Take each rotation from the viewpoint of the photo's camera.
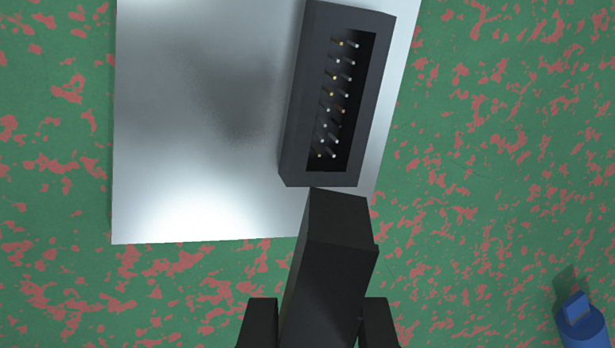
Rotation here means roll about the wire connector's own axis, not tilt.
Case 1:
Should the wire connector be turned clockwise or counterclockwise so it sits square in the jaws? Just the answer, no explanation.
Counterclockwise

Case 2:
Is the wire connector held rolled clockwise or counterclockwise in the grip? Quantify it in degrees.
12 degrees clockwise
